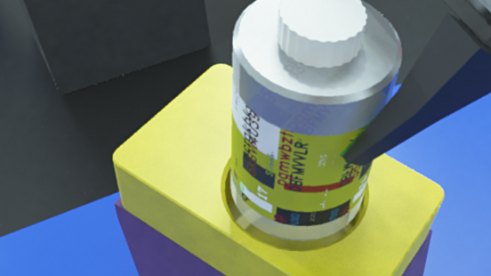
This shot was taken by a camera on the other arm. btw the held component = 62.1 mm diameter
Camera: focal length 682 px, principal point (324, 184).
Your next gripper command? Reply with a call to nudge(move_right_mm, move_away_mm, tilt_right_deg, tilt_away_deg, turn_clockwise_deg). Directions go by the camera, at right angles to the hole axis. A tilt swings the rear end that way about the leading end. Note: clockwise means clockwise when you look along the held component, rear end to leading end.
nudge(-0.6, 1.2, 0, 0, 0)
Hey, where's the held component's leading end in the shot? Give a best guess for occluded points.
(297, 186)
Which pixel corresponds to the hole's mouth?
(295, 186)
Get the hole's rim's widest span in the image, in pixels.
140
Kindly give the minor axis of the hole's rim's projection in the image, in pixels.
113
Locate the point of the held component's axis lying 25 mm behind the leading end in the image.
(302, 153)
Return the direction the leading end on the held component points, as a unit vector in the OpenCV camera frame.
[-0.12, 0.59, 0.80]
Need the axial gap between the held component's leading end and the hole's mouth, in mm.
2
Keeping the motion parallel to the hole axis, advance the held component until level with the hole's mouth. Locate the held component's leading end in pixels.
(296, 189)
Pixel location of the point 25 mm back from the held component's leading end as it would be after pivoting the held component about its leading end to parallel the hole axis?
(302, 153)
